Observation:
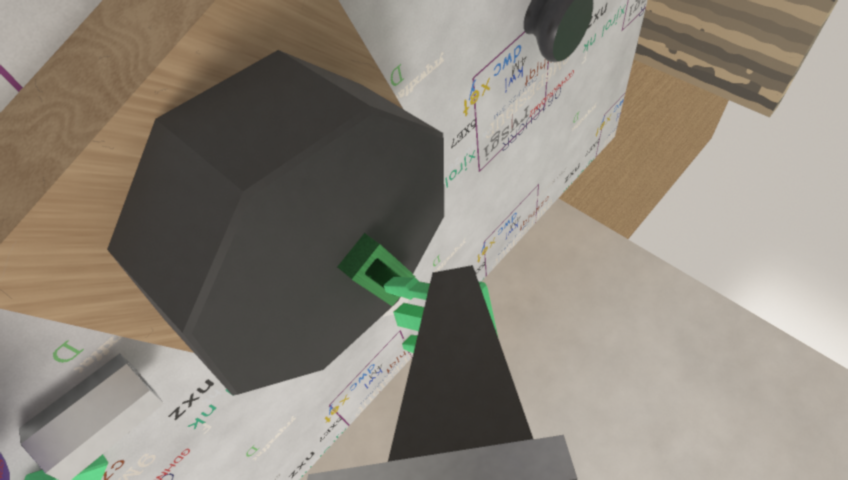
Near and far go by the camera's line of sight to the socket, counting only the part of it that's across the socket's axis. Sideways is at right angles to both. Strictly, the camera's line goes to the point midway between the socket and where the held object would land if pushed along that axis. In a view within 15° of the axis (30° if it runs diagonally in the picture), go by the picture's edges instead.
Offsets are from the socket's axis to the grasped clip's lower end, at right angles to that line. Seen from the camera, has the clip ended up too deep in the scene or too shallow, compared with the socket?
Too shallow

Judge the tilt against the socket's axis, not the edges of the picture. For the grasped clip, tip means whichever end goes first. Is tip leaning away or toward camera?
away

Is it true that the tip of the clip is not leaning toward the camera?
Yes

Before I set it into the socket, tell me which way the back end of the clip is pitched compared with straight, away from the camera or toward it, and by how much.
Toward the camera by 19°

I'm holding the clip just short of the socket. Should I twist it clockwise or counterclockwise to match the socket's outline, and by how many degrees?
Counterclockwise, 36 degrees.

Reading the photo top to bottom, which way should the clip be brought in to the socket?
Toward the top

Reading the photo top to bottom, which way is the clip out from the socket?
Toward the bottom

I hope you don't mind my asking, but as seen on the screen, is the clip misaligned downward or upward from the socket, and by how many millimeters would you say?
Downward, 7 mm

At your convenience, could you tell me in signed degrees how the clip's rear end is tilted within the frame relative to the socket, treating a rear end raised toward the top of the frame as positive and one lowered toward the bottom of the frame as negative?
+20°

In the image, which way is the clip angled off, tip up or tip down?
Tip down

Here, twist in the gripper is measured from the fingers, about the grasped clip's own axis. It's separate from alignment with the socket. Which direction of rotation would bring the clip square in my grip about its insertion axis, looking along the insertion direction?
Clockwise

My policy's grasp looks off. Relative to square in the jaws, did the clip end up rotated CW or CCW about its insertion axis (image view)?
CCW
